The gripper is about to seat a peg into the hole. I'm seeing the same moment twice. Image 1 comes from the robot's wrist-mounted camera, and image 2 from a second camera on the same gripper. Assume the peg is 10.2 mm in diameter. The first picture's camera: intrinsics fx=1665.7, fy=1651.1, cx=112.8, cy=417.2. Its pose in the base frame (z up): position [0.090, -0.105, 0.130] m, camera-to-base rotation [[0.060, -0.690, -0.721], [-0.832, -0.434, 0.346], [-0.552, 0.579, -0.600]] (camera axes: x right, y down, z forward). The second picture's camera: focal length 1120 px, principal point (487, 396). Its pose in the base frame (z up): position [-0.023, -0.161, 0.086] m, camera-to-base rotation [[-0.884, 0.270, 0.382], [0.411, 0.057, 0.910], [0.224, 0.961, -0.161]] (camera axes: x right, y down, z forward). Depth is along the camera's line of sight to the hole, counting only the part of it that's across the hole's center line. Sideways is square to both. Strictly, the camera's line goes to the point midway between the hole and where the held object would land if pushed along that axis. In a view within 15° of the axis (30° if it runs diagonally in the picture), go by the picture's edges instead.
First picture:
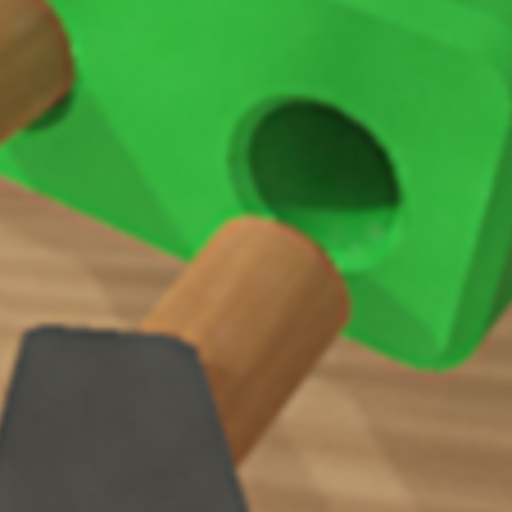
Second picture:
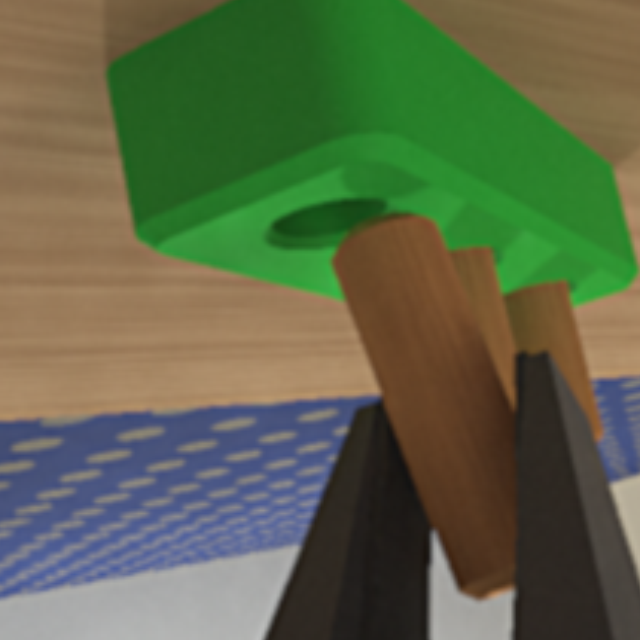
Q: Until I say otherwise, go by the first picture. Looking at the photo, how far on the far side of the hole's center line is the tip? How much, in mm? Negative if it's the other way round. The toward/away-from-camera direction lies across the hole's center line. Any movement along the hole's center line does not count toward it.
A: +4.2
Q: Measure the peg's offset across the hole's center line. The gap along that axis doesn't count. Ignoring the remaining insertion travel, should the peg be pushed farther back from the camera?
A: No.
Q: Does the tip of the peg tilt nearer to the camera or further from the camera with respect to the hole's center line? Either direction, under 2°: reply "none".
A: Nearer
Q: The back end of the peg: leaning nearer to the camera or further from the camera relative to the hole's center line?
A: Further
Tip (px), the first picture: (291, 267)
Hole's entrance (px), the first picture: (315, 185)
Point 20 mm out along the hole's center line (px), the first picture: (143, 360)
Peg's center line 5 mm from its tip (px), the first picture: (251, 317)
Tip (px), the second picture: (379, 233)
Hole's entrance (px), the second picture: (332, 225)
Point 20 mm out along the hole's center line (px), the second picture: (376, 433)
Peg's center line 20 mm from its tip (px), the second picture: (459, 434)
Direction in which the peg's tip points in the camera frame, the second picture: [-0.37, -0.90, 0.22]
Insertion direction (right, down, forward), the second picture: [-0.22, -0.96, 0.16]
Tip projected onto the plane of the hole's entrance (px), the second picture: (373, 206)
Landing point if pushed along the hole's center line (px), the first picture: (310, 246)
